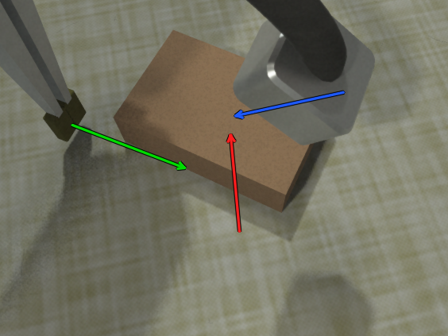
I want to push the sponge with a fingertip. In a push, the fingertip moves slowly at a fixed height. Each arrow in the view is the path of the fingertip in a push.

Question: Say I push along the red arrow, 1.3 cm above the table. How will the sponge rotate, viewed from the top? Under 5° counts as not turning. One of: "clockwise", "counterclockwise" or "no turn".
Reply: counterclockwise
